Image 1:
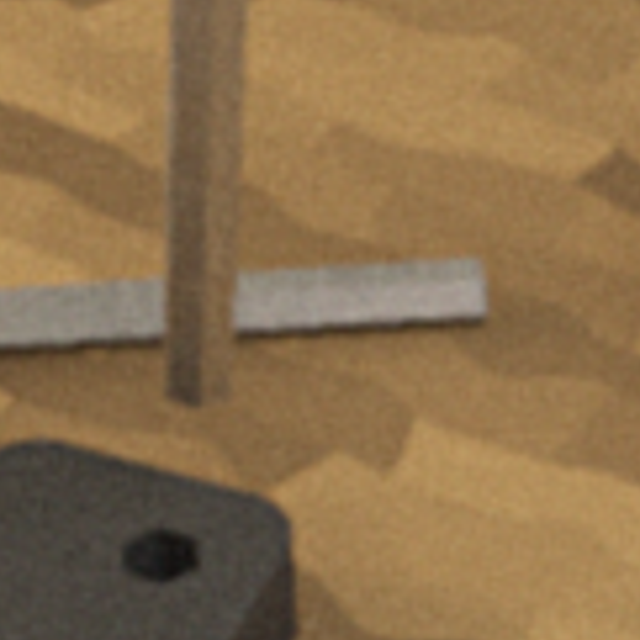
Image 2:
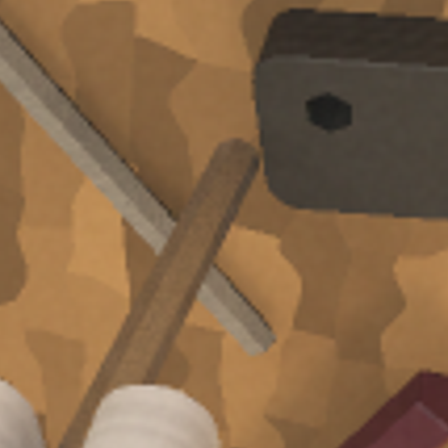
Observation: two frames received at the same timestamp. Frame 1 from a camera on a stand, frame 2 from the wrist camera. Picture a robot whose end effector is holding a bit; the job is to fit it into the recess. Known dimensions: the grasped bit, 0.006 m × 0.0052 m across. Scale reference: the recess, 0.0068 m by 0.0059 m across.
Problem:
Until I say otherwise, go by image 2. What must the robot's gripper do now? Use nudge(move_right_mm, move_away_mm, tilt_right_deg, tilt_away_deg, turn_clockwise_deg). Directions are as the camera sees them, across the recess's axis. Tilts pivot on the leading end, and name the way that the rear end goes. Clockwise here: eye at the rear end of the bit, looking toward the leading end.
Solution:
nudge(9.4, -4.1, 6, 2, 0)
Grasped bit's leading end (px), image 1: (197, 391)
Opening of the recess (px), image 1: (160, 555)
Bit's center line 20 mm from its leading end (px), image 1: (204, 163)
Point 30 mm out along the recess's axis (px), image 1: (129, 230)
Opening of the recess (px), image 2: (329, 112)
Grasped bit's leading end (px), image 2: (239, 153)
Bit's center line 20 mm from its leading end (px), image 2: (188, 254)
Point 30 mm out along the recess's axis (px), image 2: (283, 274)
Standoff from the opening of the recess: 8.2 mm
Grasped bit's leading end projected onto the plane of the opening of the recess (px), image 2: (253, 113)
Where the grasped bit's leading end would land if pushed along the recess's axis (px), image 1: (203, 472)
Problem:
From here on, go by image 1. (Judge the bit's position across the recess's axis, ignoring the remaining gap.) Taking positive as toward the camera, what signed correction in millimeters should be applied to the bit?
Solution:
+9.5 mm
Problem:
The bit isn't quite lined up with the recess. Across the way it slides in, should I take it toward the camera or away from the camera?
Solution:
toward
